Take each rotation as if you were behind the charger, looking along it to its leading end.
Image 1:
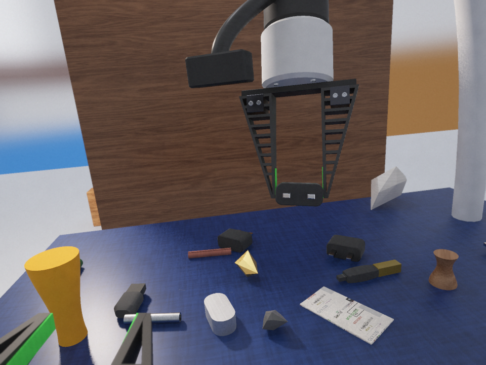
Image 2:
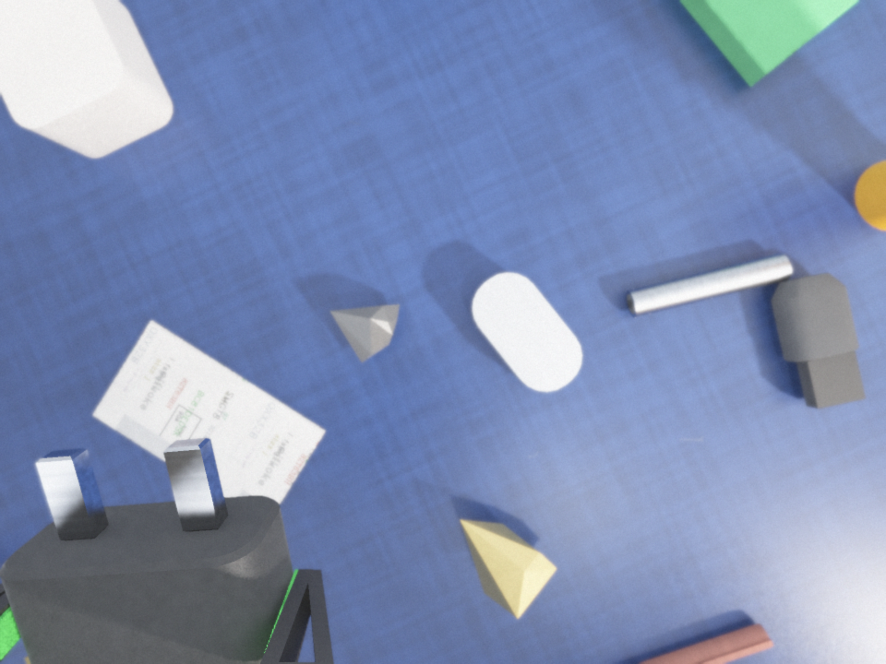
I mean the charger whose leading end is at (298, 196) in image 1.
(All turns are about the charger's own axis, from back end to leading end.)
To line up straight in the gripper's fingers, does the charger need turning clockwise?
Yes
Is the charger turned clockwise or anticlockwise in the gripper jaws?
Anticlockwise
